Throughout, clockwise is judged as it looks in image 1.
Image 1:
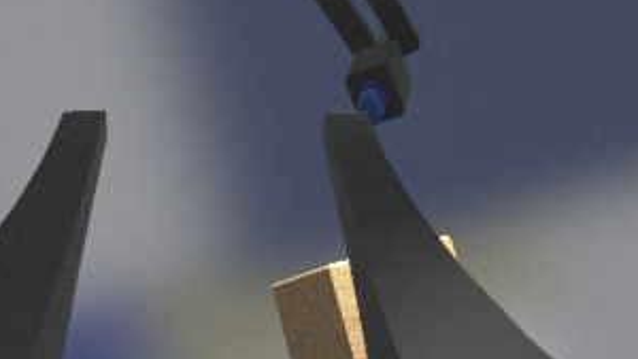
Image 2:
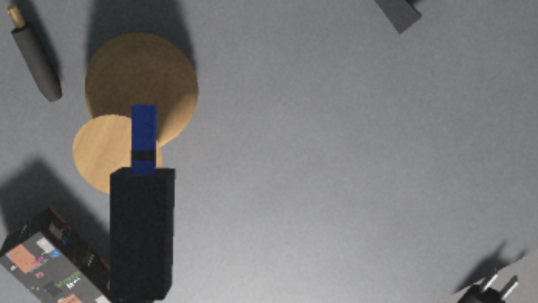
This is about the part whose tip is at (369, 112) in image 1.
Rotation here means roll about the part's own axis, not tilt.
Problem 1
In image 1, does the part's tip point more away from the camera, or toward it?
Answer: Toward
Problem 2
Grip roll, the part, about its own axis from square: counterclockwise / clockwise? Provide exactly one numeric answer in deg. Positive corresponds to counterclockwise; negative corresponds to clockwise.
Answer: -10
